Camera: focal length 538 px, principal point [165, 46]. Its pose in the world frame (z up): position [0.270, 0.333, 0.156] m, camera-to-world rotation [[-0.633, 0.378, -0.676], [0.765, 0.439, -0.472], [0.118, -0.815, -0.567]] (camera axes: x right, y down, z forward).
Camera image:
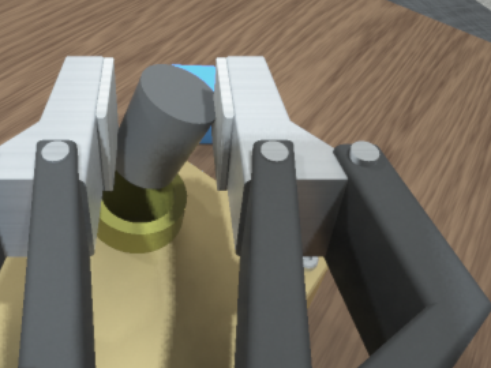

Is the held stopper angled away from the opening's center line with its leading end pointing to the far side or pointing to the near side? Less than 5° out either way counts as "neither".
neither
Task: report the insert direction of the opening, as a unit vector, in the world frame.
[0.00, 0.00, -1.00]
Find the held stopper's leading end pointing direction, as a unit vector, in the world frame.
[0.21, -0.19, -0.96]
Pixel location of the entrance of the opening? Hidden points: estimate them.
[138, 191]
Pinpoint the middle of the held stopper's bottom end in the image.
[143, 160]
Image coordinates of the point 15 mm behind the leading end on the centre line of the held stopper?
[167, 116]
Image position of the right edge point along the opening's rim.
[175, 196]
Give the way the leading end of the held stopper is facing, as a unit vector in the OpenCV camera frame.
[-0.39, 0.78, 0.49]
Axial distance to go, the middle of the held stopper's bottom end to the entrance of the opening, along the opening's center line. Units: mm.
11.2 mm
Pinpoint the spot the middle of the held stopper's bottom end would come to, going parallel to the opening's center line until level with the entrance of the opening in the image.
[138, 191]
